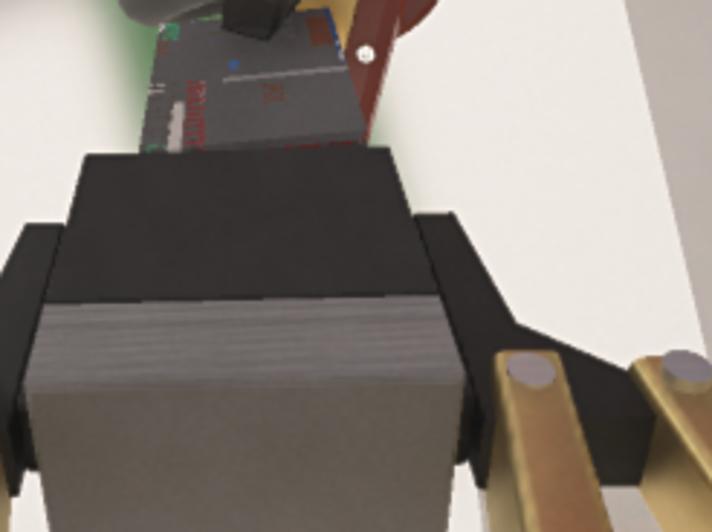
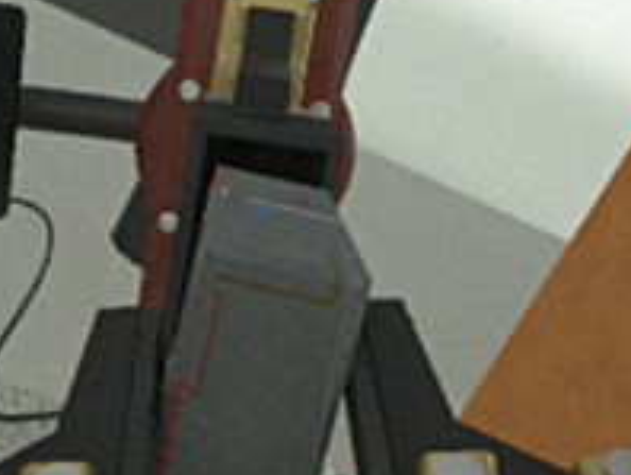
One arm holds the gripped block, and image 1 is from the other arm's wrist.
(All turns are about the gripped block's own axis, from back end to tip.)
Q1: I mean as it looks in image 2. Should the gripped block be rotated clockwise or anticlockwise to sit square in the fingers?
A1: anticlockwise
